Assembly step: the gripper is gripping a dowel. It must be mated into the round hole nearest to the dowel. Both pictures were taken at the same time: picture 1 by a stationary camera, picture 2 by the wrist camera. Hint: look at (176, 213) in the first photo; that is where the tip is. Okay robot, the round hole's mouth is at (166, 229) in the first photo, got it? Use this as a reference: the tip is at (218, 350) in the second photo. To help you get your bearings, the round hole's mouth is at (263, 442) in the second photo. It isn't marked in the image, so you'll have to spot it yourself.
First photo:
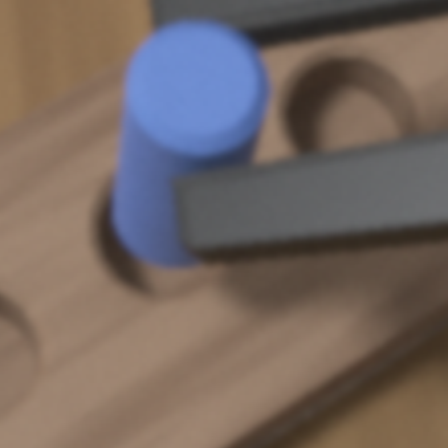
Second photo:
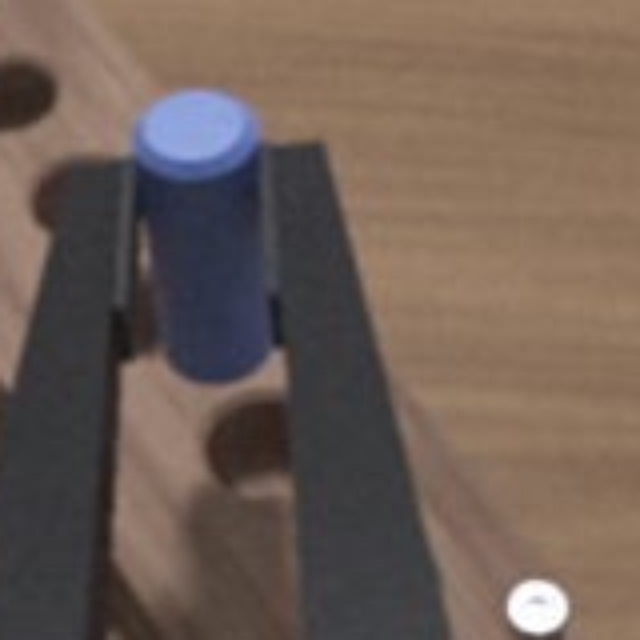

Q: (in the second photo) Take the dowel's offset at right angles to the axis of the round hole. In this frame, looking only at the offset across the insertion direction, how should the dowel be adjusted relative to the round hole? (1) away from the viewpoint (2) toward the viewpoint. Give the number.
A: 2
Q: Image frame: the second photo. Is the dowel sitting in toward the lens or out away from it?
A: out
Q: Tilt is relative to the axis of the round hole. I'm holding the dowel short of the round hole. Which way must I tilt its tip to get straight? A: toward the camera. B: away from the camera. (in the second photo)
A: B
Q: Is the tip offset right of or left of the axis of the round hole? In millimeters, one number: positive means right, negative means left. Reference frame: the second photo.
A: -4
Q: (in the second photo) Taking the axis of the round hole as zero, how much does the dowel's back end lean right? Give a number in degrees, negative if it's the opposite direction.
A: 2
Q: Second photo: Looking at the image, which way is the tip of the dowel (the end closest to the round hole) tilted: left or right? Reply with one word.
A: left
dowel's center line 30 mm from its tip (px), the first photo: (195, 104)
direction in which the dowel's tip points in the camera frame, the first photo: [-0.09, 0.37, 0.92]
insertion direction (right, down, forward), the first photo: [-0.12, 0.35, 0.93]
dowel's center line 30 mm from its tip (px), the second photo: (197, 164)
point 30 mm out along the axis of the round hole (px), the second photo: (241, 286)
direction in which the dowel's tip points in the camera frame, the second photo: [0.08, 0.70, 0.71]
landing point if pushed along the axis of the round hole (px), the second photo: (232, 437)
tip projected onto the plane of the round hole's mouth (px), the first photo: (159, 263)
